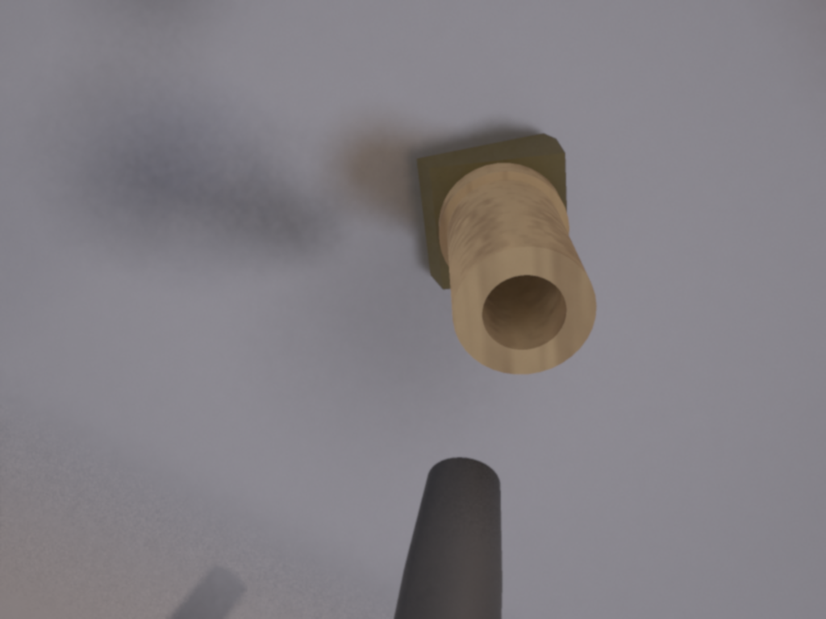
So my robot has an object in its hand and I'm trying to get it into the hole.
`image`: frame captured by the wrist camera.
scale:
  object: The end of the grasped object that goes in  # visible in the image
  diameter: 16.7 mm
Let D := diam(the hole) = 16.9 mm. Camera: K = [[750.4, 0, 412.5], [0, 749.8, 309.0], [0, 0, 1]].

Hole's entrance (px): (524, 313)
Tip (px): (463, 482)
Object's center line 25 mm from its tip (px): (450, 599)
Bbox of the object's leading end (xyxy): [427, 457, 500, 507]
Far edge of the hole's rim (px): (528, 349)
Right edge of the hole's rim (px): (566, 307)
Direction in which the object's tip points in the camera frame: [0.14, -0.58, 0.80]
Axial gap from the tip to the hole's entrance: 21.9 mm

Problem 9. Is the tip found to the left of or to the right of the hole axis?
Left

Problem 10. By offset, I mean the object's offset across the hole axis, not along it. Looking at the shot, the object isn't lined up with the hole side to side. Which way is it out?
Left

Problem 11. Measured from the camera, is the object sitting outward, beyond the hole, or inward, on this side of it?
Outward

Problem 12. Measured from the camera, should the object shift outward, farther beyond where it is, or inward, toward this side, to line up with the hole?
Inward

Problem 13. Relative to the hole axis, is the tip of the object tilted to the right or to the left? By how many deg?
Right, 9°

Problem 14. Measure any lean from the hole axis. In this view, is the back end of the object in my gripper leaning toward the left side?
Yes

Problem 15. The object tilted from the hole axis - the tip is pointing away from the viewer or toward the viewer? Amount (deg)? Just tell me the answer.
Toward, 8°

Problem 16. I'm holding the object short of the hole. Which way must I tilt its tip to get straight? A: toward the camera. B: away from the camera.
B
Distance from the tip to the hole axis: 28.0 mm
